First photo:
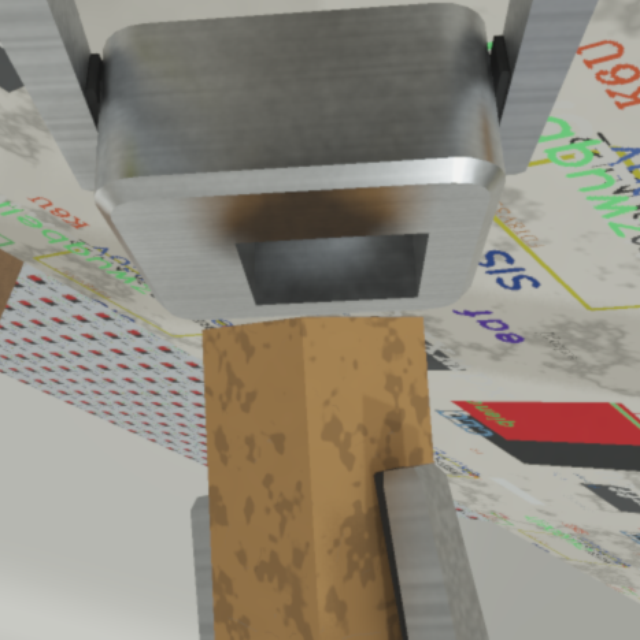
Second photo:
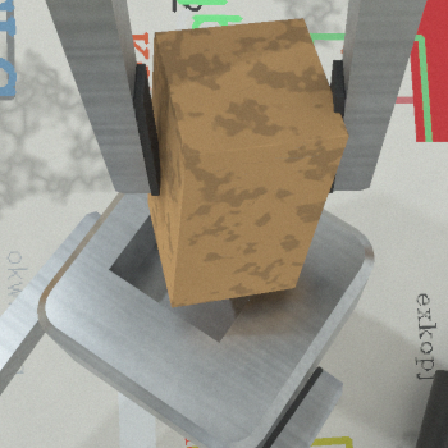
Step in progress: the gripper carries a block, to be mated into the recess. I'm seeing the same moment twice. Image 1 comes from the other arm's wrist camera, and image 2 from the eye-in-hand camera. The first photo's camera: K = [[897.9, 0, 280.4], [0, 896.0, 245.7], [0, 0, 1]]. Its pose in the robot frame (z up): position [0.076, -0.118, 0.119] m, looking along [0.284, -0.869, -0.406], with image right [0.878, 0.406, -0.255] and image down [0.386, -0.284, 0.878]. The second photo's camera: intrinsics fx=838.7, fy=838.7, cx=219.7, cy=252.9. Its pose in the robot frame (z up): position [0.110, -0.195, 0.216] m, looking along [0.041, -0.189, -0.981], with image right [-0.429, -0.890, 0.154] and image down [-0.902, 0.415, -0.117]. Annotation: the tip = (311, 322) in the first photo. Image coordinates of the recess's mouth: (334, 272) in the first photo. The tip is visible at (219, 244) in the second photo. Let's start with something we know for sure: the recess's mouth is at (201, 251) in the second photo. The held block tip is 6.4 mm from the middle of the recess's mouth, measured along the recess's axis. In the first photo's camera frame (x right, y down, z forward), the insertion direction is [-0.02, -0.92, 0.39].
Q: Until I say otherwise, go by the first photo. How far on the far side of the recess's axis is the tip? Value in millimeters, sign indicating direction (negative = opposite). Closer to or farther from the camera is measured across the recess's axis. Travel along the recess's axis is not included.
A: 1.2
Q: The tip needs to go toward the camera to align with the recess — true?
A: Yes
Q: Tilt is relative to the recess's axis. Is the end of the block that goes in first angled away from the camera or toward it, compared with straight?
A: toward
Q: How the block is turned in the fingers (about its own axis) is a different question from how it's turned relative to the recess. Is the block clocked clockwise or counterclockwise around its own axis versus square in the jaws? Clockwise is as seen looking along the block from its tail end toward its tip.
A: Counterclockwise
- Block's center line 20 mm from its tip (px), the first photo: (320, 479)
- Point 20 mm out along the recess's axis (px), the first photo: (341, 423)
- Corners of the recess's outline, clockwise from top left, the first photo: (234, 243), (429, 232), (418, 297), (255, 305)
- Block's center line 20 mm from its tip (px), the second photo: (232, 173)
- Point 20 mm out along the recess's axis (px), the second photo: (193, 209)
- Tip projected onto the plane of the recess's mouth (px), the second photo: (221, 256)
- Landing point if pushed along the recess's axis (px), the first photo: (309, 277)
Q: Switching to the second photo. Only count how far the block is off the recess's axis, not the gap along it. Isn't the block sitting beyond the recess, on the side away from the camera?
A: No
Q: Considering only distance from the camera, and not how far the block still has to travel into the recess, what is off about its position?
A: It is too close to the camera
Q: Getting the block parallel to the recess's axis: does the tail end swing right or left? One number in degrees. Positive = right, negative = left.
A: -9.6
